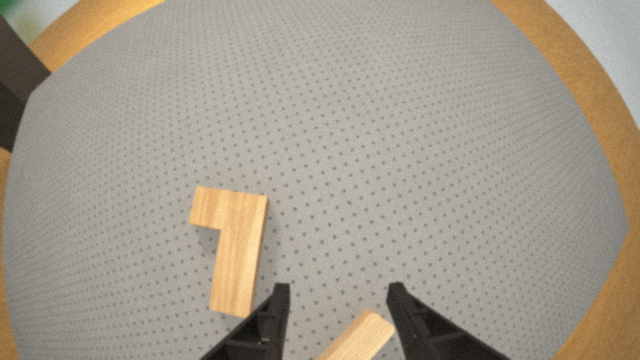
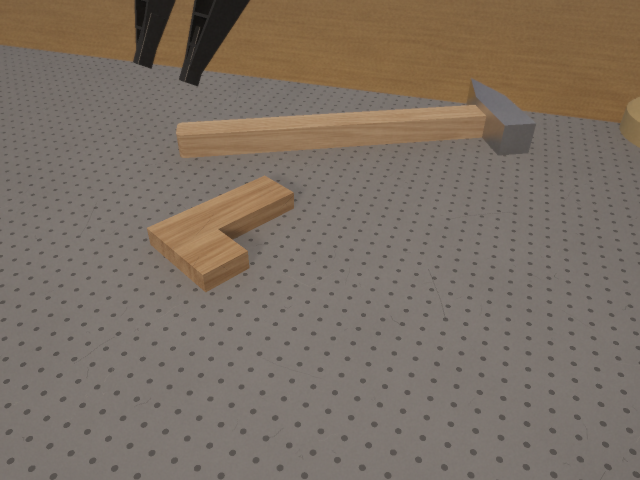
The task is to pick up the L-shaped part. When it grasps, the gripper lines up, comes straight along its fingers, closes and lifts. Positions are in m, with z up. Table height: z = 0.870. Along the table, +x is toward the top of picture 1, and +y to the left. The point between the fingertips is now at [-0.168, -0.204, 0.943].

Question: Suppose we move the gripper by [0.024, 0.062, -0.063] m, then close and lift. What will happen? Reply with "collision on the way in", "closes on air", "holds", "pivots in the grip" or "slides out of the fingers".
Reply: holds

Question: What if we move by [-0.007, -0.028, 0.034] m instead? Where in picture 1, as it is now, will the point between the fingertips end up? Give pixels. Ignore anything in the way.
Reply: [444, 321]

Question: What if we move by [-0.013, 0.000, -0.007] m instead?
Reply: [338, 321]

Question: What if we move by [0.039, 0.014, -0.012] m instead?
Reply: [305, 207]

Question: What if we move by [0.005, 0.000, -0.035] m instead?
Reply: [333, 278]
